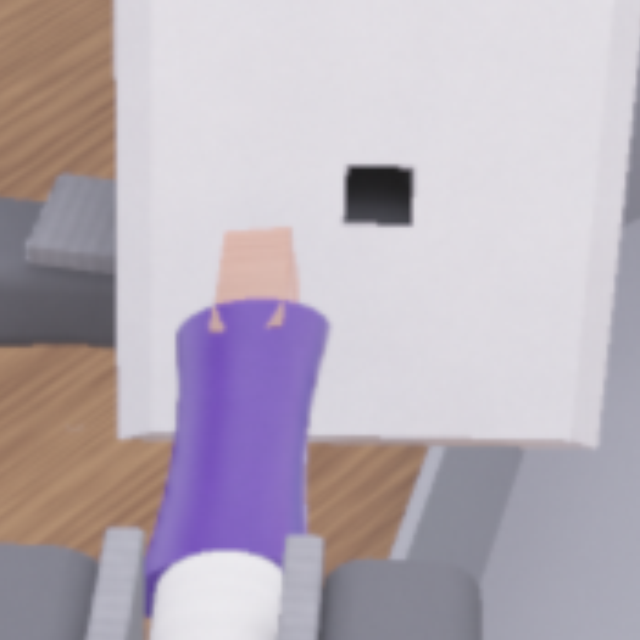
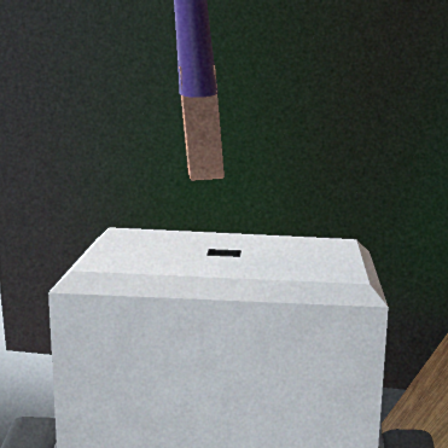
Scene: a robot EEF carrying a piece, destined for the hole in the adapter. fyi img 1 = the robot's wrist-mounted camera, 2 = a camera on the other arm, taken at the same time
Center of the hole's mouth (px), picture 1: [379, 195]
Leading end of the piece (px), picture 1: [262, 257]
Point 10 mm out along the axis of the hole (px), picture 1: [385, 284]
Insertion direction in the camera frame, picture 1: [-0.11, -0.61, 0.79]
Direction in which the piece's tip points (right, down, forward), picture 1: [-0.06, -0.53, 0.85]
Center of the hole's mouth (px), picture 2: [224, 252]
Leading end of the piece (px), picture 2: [206, 176]
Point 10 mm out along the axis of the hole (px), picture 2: [225, 171]
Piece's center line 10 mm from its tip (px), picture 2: [198, 85]
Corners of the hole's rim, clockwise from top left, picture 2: [208, 248], [241, 250], [240, 257], [206, 255]
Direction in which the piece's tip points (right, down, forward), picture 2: [0.03, 0.90, 0.43]
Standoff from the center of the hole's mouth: 10.3 mm
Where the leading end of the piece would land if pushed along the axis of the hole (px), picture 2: [205, 264]
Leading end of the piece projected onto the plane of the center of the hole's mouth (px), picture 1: [261, 166]
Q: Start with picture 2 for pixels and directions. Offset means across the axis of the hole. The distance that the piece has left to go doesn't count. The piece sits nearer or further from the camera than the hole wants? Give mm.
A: Nearer, 6.9 mm.
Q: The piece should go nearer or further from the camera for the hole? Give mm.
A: Further, 6.9 mm.
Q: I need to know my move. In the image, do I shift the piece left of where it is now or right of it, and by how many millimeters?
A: Right of it, 2.2 mm
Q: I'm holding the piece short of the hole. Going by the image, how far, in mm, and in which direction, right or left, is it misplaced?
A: 2.2 mm, left
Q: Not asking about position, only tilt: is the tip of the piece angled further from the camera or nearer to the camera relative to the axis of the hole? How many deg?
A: Further, 3 degrees
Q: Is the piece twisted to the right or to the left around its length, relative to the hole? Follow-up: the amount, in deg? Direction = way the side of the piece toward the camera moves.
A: Right, 9 degrees
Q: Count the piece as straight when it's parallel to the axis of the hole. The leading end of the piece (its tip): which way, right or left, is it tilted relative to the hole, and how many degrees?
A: Right, 5°
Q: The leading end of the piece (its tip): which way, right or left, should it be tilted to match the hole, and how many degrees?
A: Left, 5°
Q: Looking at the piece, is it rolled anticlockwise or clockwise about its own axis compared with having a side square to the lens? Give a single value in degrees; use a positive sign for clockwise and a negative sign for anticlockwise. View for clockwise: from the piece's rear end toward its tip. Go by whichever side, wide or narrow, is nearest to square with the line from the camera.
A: -3
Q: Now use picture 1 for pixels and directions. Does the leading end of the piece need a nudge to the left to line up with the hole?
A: No
